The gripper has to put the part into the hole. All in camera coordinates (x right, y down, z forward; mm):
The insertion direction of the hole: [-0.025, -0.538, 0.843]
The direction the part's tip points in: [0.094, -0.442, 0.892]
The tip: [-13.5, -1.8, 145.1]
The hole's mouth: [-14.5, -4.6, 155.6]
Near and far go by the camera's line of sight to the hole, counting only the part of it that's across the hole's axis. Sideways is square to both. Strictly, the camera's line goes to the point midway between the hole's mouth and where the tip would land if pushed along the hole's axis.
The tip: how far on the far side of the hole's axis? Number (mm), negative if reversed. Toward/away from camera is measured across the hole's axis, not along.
-3.4
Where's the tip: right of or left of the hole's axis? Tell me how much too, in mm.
right, 0.3 mm
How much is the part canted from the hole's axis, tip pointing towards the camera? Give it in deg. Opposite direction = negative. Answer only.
-5
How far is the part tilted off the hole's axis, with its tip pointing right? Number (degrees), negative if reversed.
8
